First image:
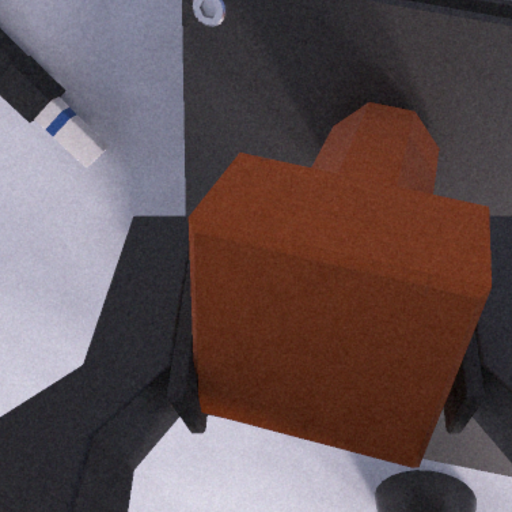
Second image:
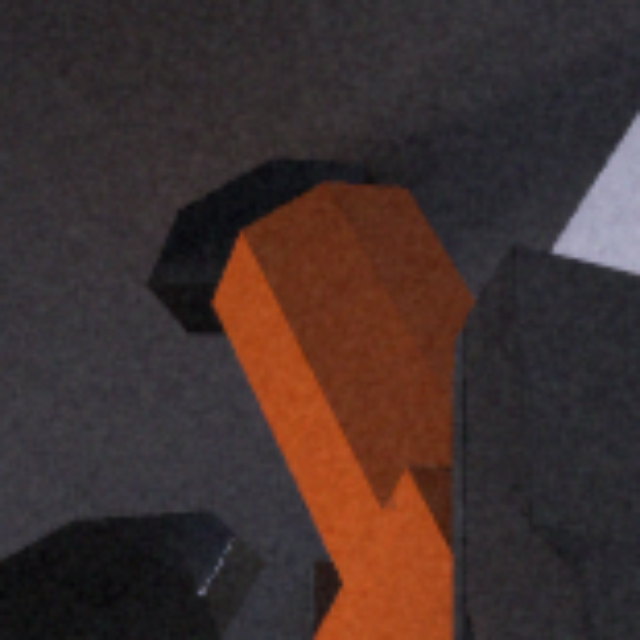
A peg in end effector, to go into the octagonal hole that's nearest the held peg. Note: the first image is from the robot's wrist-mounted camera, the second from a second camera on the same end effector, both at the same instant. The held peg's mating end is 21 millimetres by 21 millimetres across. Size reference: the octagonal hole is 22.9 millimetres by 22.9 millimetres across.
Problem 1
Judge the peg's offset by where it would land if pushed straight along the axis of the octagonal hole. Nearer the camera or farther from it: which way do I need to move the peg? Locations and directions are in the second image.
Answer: Nearer the camera.

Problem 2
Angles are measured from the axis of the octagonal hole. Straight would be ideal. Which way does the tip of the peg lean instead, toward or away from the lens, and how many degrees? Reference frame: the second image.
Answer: Away from the lens, 4°

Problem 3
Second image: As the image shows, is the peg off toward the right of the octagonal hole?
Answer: Yes

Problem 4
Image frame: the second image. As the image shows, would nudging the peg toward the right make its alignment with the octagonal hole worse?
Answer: Yes

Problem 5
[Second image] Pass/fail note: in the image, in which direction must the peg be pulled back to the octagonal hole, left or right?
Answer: Left
